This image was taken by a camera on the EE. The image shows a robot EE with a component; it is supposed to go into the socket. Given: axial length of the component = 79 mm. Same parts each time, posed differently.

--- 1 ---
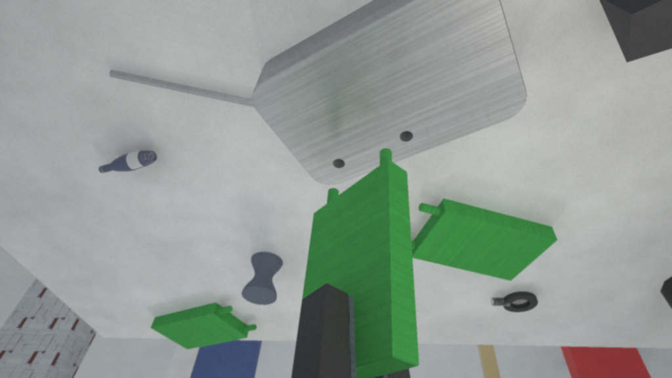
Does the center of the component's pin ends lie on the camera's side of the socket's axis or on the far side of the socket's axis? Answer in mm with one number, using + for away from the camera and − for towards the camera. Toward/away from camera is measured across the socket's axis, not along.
2.5

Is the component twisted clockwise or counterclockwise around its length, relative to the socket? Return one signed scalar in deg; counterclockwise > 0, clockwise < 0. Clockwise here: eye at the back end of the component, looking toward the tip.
19.9

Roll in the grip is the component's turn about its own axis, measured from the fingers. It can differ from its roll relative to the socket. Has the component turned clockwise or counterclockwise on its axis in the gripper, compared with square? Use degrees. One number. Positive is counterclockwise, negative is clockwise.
1.5

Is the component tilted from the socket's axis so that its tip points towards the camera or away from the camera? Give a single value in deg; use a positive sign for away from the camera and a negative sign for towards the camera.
-4.6

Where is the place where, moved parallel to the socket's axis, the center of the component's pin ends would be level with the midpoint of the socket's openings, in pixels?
[358, 154]

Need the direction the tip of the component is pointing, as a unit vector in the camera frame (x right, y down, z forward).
[0.07, -0.75, 0.65]

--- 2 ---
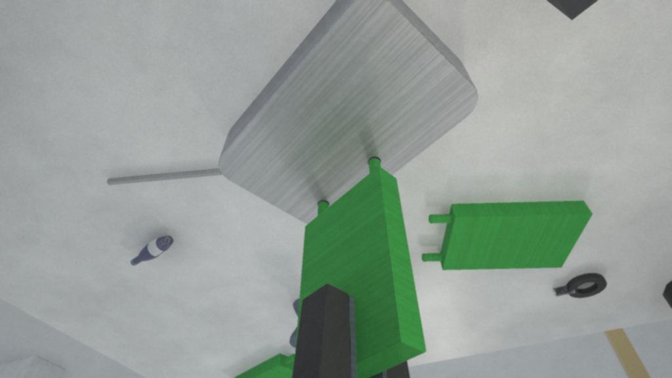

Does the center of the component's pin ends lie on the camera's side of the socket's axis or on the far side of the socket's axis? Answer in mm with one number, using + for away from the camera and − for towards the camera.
0.0

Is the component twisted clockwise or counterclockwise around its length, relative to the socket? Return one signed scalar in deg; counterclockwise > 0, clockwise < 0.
0.0

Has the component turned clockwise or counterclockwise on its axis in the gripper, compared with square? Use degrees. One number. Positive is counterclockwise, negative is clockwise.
0.0

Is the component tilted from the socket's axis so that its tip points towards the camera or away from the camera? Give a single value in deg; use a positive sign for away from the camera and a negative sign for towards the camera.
0.0

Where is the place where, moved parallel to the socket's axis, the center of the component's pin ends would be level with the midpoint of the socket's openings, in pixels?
[347, 184]

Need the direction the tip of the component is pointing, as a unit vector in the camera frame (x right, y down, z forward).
[0.00, -0.68, 0.74]

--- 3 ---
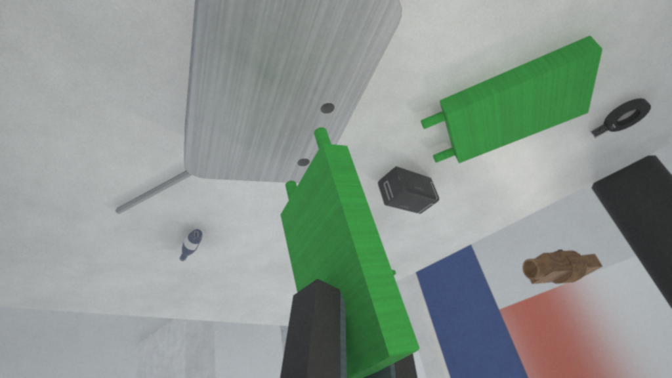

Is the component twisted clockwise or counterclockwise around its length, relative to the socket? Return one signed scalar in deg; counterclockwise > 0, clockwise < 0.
-4.5

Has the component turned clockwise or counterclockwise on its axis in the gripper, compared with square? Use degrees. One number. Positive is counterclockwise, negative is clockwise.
17.7

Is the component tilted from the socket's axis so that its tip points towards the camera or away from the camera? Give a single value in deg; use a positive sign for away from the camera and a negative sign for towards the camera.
-1.8

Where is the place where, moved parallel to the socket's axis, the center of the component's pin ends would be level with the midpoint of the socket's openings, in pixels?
[300, 140]

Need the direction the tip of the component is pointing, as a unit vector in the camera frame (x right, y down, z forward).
[-0.26, -0.82, 0.52]

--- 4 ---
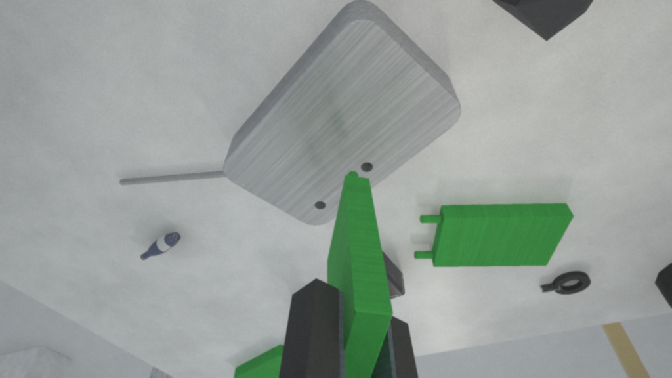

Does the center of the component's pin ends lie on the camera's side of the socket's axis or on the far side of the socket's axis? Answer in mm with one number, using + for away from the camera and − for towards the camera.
2.0

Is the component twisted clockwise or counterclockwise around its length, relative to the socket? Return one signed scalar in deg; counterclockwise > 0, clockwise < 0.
31.4

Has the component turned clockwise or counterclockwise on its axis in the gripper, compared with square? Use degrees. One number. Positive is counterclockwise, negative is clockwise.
30.8

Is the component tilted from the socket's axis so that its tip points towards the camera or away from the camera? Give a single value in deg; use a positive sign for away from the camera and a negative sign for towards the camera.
12.1

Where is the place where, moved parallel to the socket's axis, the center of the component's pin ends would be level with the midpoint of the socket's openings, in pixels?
[345, 190]

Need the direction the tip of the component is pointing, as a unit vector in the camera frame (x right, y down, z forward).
[-0.02, -0.52, 0.86]

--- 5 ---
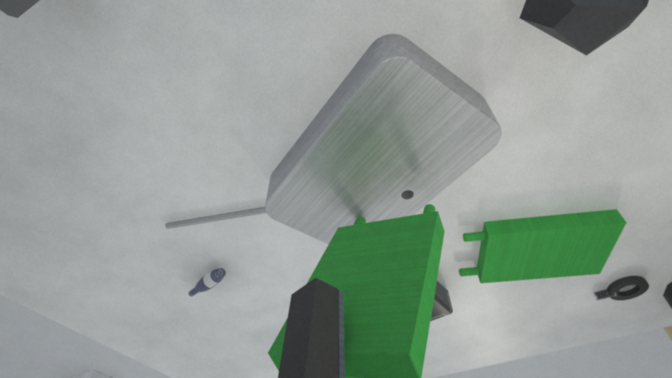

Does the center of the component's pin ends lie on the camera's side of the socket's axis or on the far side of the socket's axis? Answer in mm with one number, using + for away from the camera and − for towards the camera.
-4.4

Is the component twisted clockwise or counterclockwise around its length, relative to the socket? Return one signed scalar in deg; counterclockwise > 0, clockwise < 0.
-30.3

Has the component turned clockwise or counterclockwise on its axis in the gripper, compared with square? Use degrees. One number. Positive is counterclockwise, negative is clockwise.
-23.5

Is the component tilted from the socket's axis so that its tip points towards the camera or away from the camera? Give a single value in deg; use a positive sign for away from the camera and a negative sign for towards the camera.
15.6

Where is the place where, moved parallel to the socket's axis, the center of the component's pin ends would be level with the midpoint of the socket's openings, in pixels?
[393, 207]

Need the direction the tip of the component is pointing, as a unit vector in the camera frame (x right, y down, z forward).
[0.32, -0.47, 0.82]

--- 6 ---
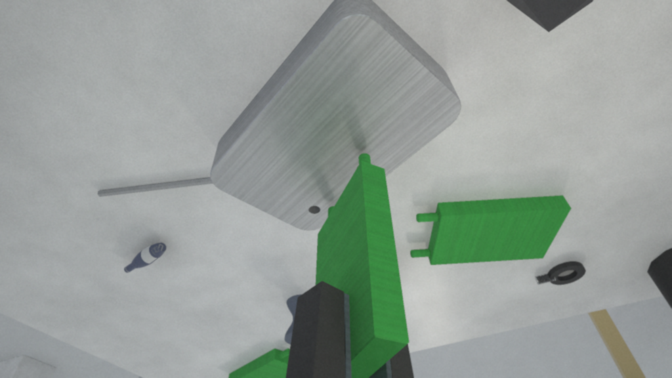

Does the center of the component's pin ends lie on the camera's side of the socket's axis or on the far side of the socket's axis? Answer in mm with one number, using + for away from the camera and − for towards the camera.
-4.8

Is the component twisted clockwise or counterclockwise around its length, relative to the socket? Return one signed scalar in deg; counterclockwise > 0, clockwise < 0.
18.2

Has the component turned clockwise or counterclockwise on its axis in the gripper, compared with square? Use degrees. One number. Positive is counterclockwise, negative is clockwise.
18.2

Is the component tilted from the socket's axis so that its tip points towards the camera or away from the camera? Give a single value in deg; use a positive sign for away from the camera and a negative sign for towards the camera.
2.2

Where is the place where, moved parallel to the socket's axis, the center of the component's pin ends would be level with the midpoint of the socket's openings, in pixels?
[347, 181]

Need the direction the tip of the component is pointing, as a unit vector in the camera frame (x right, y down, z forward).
[0.00, -0.68, 0.74]

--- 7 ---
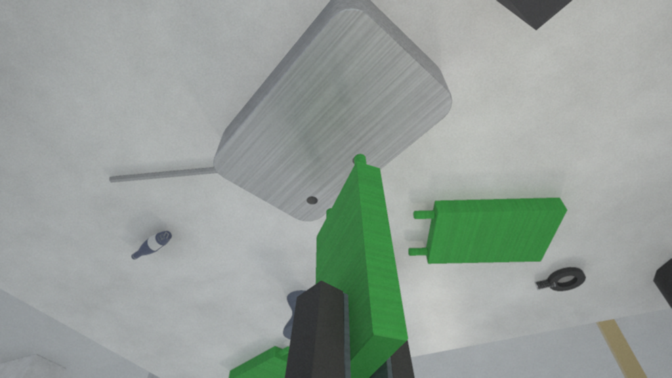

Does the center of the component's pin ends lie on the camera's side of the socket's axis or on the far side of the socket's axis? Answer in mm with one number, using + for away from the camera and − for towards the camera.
-6.0

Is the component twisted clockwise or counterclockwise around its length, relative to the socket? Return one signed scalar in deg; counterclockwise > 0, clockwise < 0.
19.9

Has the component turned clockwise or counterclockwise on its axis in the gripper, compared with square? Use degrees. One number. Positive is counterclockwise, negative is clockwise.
19.9

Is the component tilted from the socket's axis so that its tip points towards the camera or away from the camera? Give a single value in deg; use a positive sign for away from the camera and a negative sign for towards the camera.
0.8

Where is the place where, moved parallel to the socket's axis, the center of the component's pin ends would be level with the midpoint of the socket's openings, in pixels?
[344, 171]

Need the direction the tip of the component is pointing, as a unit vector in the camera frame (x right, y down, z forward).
[-0.02, -0.66, 0.75]
